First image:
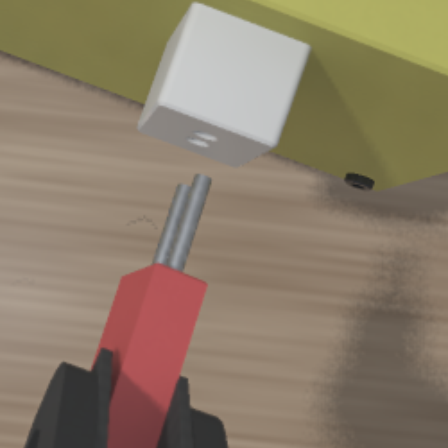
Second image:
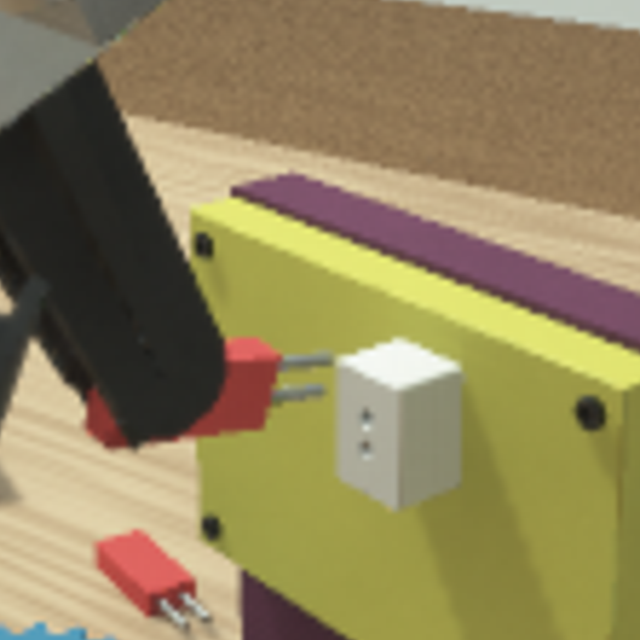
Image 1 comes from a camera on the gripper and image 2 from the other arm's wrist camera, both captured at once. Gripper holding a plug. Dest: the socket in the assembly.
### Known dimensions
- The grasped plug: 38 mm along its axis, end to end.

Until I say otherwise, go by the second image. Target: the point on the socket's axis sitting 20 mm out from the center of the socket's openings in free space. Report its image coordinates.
[257, 473]
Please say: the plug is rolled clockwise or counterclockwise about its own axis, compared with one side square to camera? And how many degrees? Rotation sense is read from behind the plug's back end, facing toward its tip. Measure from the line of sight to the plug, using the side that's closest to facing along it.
Hard to tell from this view: somewhere between 49° clockwise and 2° clockwise. A closer look or another angle would help.
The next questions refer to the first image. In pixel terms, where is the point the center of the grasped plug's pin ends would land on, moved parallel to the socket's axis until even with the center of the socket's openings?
[216, 121]
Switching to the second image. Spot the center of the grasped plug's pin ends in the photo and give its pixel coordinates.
[324, 374]
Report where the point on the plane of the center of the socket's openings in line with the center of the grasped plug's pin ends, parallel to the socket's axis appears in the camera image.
[364, 362]
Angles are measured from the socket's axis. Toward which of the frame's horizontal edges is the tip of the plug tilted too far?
Toward the bottom edge
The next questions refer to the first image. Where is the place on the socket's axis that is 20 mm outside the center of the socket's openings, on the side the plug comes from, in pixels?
[146, 291]
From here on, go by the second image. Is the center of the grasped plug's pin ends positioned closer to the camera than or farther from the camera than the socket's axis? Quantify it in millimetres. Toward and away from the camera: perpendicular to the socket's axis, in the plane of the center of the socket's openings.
Closer, 5 mm
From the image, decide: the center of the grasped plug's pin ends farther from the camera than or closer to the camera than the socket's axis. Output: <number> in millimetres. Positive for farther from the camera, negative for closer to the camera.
-5
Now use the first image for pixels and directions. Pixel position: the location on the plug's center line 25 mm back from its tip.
[125, 396]
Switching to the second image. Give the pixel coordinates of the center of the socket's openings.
[366, 435]
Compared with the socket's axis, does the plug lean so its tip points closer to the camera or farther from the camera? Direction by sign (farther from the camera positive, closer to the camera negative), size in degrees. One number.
+5
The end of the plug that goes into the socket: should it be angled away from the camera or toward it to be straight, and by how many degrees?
Toward the camera, 5°
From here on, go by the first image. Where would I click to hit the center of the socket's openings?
[201, 138]
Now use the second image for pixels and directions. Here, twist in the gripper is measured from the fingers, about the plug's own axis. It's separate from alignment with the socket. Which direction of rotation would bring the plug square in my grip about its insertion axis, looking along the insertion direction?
Counterclockwise
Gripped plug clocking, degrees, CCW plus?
-7°
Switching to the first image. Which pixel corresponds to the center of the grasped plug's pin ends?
[194, 182]
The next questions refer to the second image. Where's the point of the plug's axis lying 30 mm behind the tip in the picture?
[151, 395]
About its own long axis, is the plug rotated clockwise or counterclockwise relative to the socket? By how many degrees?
Clockwise, 9°
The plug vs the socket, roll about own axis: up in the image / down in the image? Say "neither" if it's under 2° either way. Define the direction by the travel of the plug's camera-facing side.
Down
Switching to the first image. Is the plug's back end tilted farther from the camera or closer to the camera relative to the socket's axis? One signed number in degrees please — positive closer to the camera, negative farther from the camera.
+10
